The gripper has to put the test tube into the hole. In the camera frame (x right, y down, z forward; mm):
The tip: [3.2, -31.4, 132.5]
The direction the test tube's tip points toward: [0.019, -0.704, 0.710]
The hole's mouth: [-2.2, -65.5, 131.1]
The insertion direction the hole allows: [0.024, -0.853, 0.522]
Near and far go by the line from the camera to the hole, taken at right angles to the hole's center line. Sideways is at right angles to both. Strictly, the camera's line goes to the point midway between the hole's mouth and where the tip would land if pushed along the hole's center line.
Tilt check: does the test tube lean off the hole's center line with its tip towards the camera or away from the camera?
away
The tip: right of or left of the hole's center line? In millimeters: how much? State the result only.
right, 7 mm
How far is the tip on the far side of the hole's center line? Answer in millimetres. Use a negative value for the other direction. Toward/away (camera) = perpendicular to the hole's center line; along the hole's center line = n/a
19
